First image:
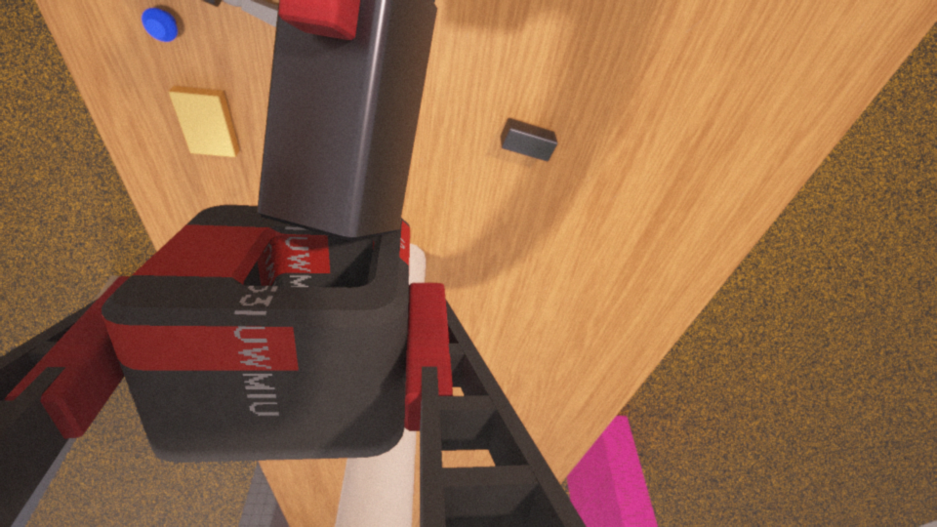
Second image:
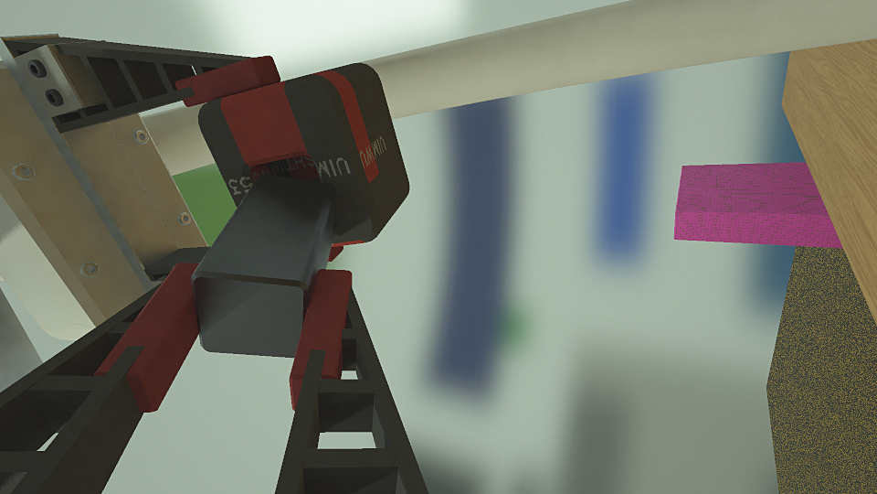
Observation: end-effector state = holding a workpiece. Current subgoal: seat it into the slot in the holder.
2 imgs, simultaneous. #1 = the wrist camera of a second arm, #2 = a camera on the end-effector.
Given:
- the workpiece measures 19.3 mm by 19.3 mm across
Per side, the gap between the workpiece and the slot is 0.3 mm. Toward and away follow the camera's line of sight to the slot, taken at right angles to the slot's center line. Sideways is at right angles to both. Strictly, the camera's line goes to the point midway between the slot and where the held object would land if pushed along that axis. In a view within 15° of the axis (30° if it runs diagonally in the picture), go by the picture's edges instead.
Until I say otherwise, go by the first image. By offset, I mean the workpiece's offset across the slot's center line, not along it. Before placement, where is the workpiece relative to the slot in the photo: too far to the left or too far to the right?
It's too far to the right.
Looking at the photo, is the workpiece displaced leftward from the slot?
No
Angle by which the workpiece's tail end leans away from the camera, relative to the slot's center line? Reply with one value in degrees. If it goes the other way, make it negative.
13
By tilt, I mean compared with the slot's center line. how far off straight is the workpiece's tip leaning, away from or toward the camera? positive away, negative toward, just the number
-13°
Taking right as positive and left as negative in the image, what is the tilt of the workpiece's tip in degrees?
-11°
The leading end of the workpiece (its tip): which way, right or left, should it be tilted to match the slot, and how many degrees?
Right, 11°
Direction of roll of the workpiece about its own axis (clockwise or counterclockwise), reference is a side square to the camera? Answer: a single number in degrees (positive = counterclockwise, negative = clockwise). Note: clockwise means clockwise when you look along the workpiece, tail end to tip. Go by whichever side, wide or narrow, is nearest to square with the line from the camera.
-32
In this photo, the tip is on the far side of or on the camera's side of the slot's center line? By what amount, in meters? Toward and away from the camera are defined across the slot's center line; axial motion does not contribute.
far side, 0.0029 m
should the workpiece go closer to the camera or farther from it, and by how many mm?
closer to the camera, 2.9 mm
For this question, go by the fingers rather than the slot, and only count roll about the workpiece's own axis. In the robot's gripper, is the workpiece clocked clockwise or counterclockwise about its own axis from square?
clockwise
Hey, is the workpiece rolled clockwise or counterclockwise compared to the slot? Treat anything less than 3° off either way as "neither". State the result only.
clockwise
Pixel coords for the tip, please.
(332, 224)
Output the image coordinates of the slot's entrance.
(314, 253)
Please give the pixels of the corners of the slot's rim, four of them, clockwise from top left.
(272, 228), (375, 231), (365, 283), (237, 280)
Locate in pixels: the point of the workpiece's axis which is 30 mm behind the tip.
(356, 52)
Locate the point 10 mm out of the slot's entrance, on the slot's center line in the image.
(310, 201)
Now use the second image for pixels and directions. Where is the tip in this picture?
(297, 211)
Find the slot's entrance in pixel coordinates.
(289, 197)
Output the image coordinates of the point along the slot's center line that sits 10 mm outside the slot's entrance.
(269, 212)
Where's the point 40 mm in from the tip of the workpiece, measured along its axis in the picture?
(254, 314)
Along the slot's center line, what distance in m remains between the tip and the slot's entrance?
0.0042 m
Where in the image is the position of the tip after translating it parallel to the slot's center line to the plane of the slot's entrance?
(304, 205)
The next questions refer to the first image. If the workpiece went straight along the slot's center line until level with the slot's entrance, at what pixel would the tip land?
(333, 244)
